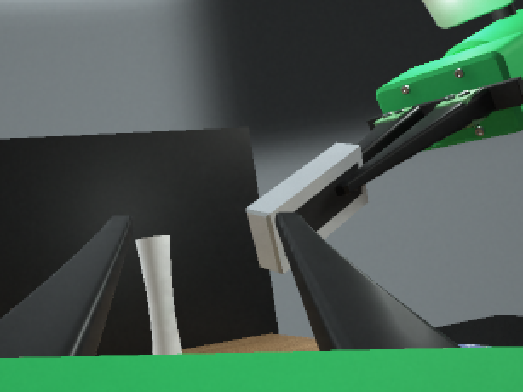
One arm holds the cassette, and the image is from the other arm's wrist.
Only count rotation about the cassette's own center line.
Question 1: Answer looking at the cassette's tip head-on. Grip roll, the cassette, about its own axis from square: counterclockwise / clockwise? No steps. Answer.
clockwise
